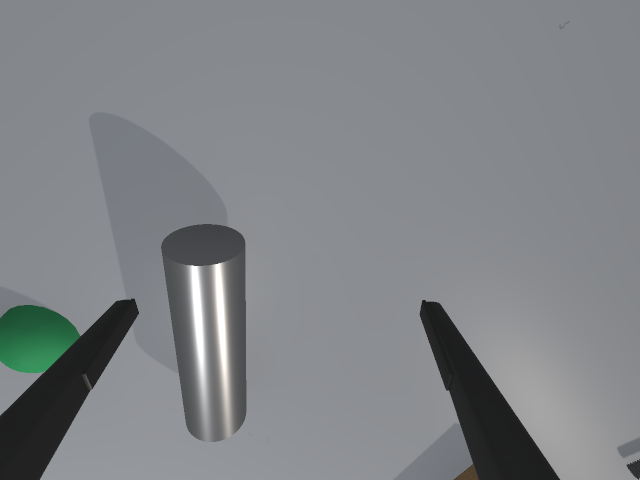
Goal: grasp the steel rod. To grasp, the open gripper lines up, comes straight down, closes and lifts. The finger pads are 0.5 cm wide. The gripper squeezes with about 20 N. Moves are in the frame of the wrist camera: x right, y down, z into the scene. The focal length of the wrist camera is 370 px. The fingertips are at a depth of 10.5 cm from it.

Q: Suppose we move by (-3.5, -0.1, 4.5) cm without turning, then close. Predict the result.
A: It slips out of the fingers as they lift.
